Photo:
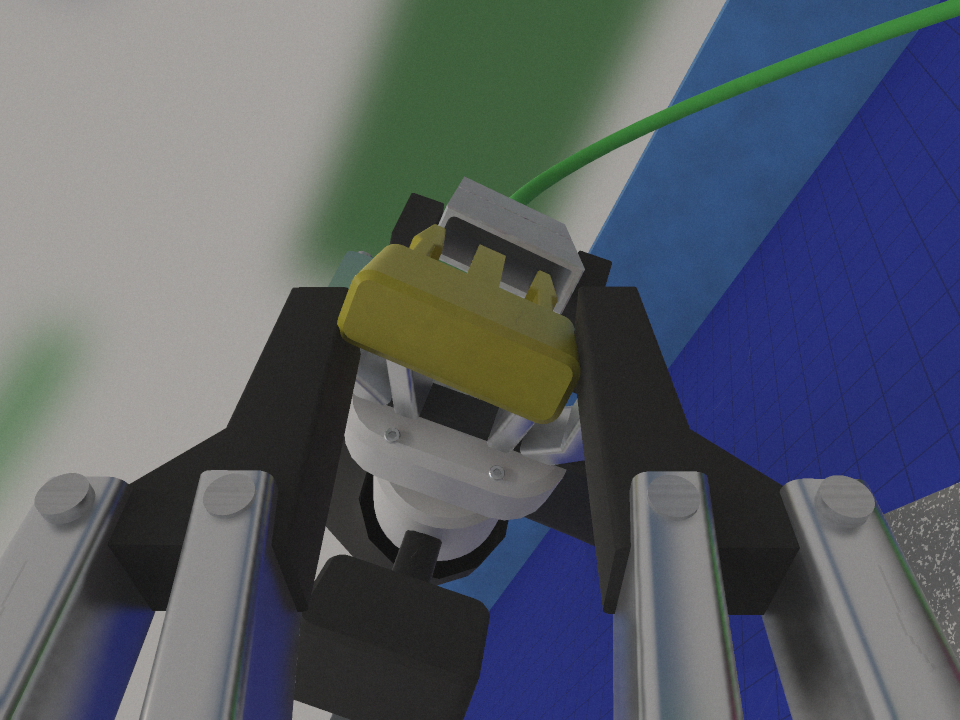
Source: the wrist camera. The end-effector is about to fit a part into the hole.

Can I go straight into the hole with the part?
Not yet. Tilt the part's rear end 2 deg right, pivoting on its tip. Move the part 3.5 mm right and 0.7 mm toward the bottom of the picture. Then guide it straight in.
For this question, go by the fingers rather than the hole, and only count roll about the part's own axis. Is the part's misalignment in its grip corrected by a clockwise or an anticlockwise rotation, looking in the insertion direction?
Anticlockwise
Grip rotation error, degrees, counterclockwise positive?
-24°
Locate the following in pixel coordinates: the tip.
[485, 266]
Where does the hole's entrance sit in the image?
[505, 261]
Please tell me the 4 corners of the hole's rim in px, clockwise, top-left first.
[450, 214], [576, 272], [558, 307], [434, 250]
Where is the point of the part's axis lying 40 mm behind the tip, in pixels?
[462, 336]
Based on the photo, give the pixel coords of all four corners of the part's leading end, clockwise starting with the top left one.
[433, 223], [551, 275], [535, 309], [419, 258]
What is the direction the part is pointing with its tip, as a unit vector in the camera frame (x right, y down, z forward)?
[0.08, -0.34, 0.94]
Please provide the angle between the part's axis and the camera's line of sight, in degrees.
13 deg
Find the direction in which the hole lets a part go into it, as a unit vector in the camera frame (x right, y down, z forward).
[0.04, -0.34, 0.94]
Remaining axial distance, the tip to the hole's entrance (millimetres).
Hard to tell when looking along the axis: about 6 to 20 mm. A side view would help.
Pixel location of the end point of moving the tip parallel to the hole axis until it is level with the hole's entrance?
[486, 257]
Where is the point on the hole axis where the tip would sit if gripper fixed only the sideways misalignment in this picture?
[505, 271]
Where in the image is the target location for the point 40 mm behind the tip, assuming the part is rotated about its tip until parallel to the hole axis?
[474, 336]
